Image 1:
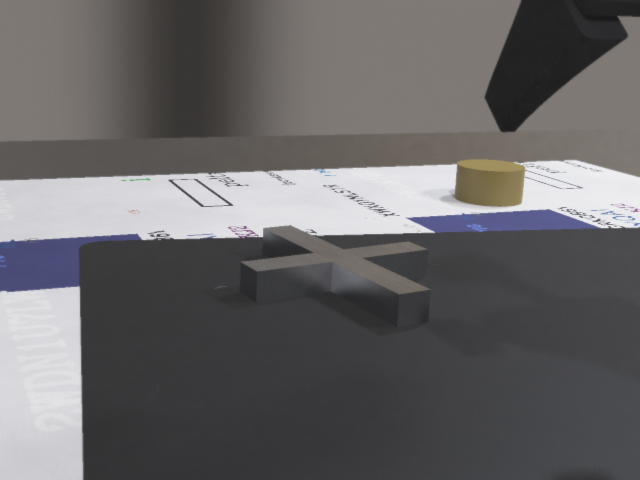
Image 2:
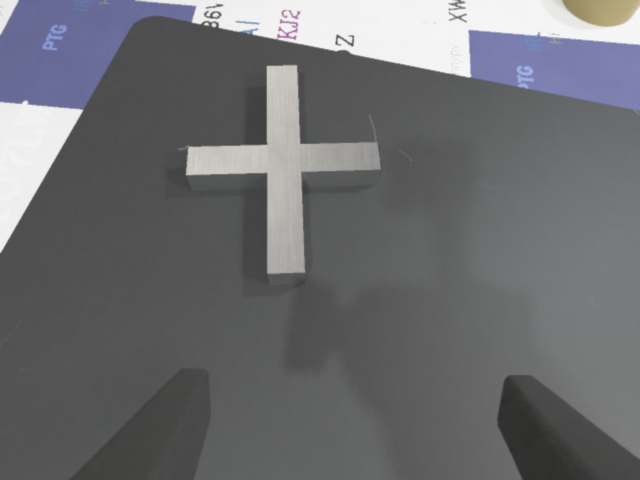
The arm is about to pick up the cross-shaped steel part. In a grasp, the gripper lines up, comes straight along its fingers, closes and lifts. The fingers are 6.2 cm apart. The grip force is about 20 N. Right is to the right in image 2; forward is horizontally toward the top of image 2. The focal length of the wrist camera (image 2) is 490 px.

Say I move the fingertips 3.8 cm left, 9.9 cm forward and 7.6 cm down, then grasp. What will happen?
It's held firmly, and lifts cleanly.
